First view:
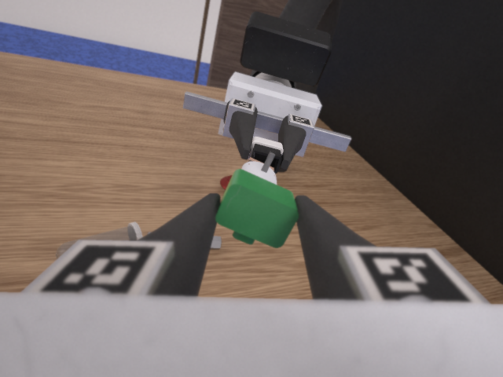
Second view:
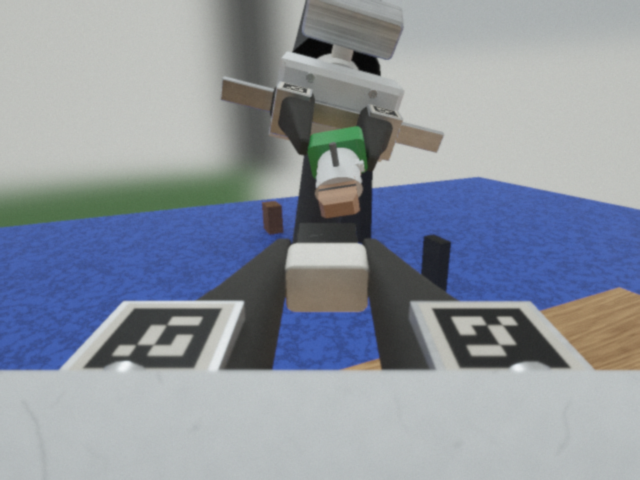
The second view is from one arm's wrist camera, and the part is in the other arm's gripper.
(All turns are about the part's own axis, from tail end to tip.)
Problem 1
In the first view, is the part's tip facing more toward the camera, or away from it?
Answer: Away

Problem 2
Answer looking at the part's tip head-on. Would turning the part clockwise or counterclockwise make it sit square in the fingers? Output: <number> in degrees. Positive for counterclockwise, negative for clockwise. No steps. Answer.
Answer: -23.7

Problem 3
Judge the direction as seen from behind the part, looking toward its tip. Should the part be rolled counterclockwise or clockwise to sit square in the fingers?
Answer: Counterclockwise

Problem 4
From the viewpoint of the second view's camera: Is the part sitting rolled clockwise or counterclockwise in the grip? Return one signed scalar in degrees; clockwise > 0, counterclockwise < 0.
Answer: -23.7
